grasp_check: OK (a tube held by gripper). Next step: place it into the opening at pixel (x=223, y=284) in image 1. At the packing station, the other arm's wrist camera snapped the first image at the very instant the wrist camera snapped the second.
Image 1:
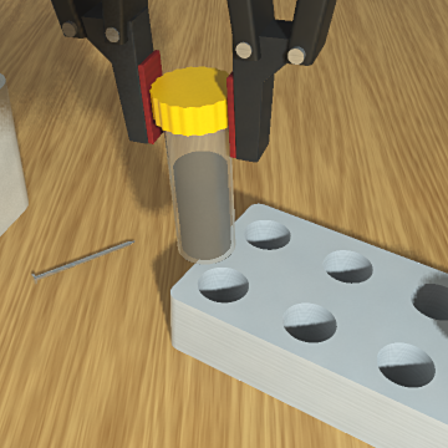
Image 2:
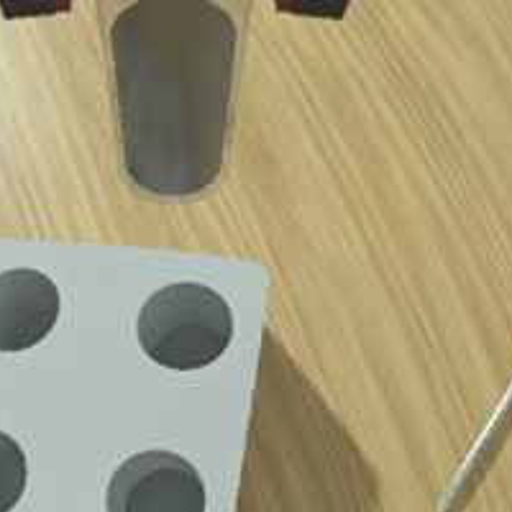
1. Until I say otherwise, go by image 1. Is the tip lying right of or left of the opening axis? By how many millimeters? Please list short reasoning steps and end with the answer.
Tip at (206, 246), opening at (223, 284)
Gap along the axis ≈ 38.2 mm
Pushed straight in, it lands at (204, 315)
Its miss has a component of 17.4 px left
Scale that way ≈ 2.3 px/mm
Offset = 17.4 / 2.3 = 7.6 mm
Final answer: Left, 7.6 mm
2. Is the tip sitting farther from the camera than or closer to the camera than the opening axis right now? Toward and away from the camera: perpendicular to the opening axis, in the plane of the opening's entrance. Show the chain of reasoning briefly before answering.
Image 1: tip at (206, 246), opening at (223, 284)
Image 2: tip at (173, 162), opening at (184, 325)
Let g be the gap along the axis, d the offset away from image 1's camera, and s the offset to the right in image 1
s ≈ -7.5 mm
In image 1 it looks 14.0 mm out along the axis: 0.73 g + 0.69 d + 0.01 s = 14.0
In image 2 it looks 33.0 mm out along the axis: 0.35 g - 0.92 d - 0.16 s = 33.0
Solving: g = 38.2 mm, d = -20.0 mm
Final answer: Closer
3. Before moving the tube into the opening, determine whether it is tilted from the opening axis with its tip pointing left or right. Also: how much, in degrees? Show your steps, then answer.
Tip at (206, 246)
50 mm back along its center line: (197, 133)
If it were straight, that would be at (210, 132)
The difference has a component of 13.3 px left
At about 3.0 px/mm, that's 13.3 / 3.0 = 4.4 mm
Its top leans asin(4.4 / 50) = 5° that way, so its tip points right
Final answer: Right, 5°
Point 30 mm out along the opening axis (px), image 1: (226, 232)
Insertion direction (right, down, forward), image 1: [-0.03, 0.74, 0.67]
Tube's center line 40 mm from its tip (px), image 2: (173, 17)
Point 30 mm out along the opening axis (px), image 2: (174, 273)
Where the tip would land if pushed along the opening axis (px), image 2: (186, 246)
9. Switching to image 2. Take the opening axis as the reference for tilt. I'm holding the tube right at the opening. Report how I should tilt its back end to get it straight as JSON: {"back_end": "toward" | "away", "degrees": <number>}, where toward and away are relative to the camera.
{"back_end": "toward", "degrees": 2}
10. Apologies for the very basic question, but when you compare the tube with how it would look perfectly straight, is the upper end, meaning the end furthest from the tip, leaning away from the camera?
Yes
